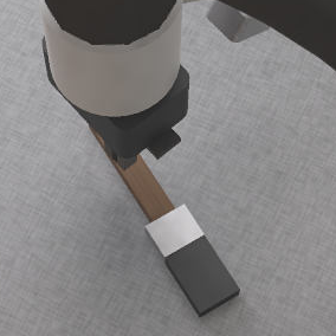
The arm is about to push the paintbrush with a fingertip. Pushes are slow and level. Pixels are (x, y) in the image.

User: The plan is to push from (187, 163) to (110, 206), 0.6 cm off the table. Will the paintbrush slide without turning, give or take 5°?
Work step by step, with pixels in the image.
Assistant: In the image, it goes mostly left.
The center of mass is at (162, 215).
The push's line passes above the center of mass.
Pushing left, above the center of mass, turns it counterclockwise.
Answer: No
